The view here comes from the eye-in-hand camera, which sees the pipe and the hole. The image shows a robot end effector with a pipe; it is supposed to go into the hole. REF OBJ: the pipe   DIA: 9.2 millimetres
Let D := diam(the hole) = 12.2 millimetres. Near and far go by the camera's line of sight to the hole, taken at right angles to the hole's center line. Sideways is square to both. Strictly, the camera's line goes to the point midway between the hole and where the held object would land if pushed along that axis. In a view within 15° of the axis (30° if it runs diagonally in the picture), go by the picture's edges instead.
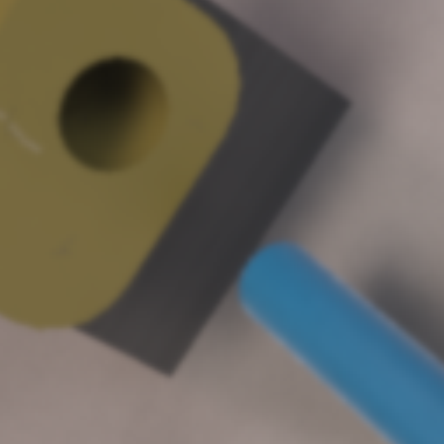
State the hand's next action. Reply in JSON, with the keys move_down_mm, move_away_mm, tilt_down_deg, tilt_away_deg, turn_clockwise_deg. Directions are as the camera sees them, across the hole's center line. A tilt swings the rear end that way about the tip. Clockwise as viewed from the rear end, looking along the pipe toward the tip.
{"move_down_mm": -1.4, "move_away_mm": -21.0, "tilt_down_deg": 1, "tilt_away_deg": -3, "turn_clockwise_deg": 0}
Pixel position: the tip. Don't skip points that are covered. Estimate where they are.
(277, 282)
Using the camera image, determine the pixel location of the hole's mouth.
(114, 115)
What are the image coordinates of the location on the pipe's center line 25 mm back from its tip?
(401, 390)
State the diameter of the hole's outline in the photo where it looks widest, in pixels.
119 px
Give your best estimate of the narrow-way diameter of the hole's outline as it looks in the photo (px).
107 px
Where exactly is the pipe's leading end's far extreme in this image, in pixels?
(301, 304)
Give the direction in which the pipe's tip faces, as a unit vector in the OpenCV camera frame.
[-0.54, -0.55, 0.64]
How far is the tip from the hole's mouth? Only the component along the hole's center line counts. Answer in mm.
11.3 mm
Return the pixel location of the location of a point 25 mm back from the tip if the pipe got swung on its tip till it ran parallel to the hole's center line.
(391, 387)
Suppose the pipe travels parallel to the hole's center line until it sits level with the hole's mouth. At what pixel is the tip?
(232, 240)
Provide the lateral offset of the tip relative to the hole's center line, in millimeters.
21.1 mm
